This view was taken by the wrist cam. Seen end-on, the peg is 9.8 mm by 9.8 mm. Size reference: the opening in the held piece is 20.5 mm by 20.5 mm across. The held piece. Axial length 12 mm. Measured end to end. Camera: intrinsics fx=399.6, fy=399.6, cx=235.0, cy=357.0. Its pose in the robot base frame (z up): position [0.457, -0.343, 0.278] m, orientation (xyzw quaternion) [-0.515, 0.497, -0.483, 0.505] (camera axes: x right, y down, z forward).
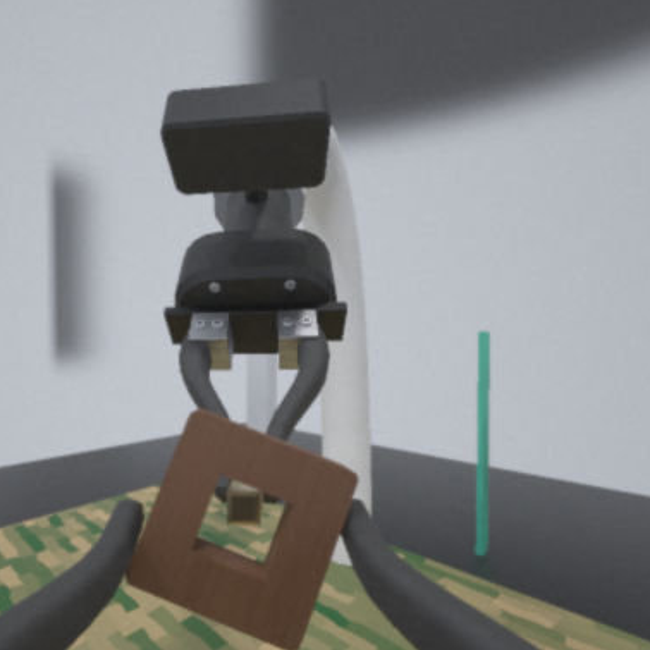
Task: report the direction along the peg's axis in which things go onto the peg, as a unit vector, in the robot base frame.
[0.99, -0.06, -0.13]
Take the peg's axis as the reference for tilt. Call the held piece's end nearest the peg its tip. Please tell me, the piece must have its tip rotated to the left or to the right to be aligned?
To the right.
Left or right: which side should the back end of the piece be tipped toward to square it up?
Left
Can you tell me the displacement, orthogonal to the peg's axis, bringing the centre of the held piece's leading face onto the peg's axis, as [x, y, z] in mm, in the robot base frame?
[0.1, 0.0, 0.8]
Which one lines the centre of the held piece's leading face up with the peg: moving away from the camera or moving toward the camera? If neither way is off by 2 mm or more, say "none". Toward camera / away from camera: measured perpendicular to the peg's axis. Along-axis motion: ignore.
none
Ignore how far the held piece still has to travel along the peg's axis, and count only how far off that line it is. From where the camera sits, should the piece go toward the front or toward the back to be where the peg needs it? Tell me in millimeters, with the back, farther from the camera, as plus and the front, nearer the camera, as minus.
-0.8 mm
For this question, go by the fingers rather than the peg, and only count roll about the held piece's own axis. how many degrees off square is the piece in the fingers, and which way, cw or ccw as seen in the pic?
22° cw
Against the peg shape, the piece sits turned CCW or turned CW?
CW
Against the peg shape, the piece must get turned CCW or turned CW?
CCW
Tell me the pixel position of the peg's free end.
(243, 509)
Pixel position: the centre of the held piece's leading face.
(242, 514)
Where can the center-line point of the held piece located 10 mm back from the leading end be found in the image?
(242, 525)
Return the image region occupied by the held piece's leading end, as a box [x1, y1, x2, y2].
[134, 406, 349, 629]
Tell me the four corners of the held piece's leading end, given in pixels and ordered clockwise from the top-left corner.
(196, 406), (349, 466), (291, 629), (134, 563)
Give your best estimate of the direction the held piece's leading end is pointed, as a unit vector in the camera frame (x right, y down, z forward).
[0.01, 0.10, 1.00]
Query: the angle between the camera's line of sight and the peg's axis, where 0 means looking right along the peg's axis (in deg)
16 degrees
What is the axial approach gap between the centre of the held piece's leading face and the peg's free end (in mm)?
3.0 mm
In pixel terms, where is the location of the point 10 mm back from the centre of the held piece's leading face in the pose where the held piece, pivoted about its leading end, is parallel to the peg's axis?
(239, 525)
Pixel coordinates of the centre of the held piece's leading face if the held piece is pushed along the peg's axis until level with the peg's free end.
(243, 511)
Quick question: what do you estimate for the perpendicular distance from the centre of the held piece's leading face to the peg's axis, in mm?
0.8 mm
